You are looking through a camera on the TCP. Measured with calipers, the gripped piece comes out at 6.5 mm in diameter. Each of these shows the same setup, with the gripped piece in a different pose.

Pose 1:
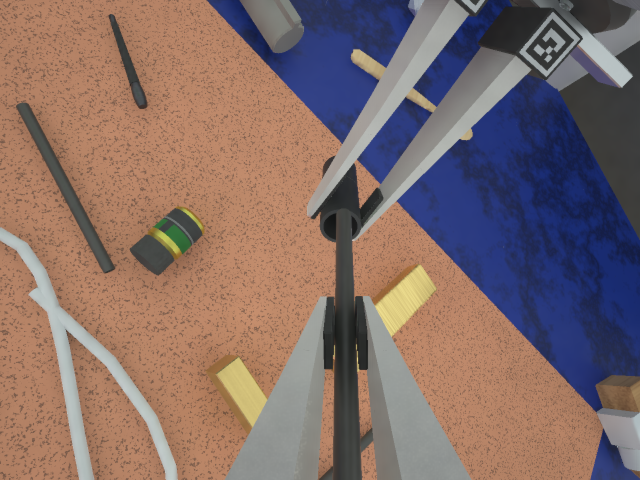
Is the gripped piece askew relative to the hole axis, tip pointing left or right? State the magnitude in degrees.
right, 1°
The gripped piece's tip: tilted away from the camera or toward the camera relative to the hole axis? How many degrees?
0°
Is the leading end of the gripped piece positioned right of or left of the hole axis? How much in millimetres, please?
right, 2 mm
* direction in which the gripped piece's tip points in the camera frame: [0.04, -0.61, 0.79]
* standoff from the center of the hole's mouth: 4 mm

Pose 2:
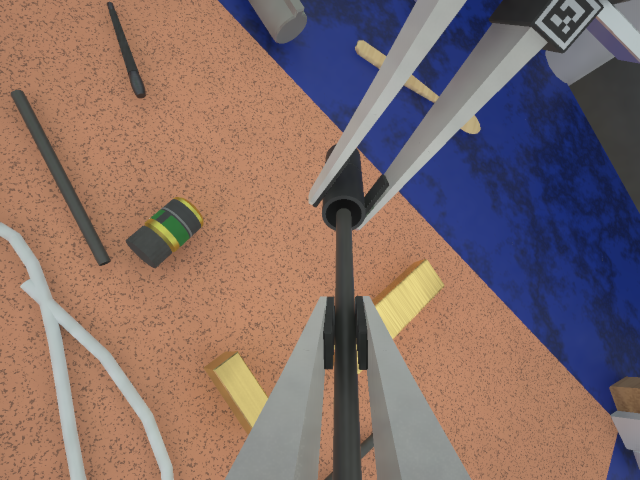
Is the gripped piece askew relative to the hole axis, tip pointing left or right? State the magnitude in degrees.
0°
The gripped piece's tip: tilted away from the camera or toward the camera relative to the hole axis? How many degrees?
0°
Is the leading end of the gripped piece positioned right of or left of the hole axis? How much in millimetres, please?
0 mm
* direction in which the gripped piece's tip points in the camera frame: [0.04, -0.61, 0.79]
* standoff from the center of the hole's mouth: 0 mm

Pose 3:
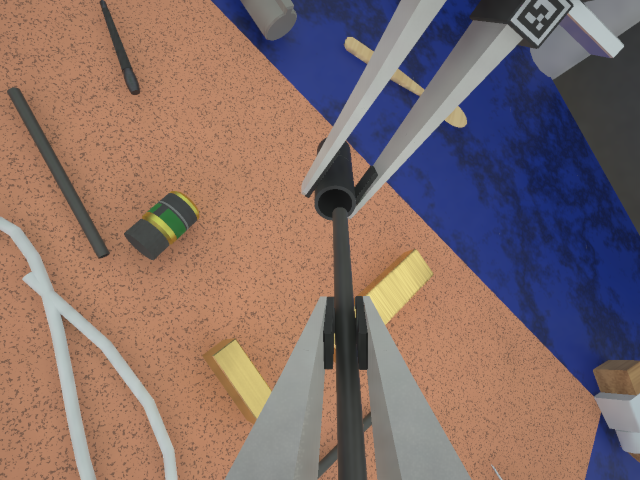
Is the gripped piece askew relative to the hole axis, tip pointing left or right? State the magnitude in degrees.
0°
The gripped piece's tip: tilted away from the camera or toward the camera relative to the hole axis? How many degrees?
0°
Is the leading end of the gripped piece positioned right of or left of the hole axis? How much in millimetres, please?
right, 2 mm
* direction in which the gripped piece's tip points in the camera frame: [0.01, -0.62, 0.79]
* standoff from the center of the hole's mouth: 10 mm

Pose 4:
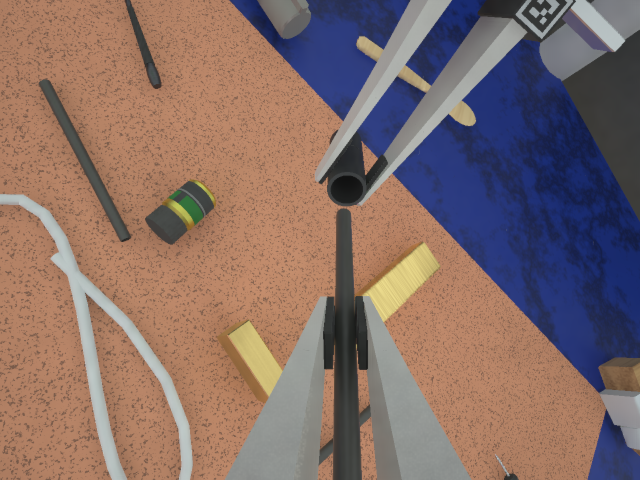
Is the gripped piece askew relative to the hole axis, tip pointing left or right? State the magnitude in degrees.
0°
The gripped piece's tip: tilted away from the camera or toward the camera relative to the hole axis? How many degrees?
0°
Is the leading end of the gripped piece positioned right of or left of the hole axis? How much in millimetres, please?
left, 2 mm
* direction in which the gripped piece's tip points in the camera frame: [0.04, -0.61, 0.79]
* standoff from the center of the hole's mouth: 22 mm
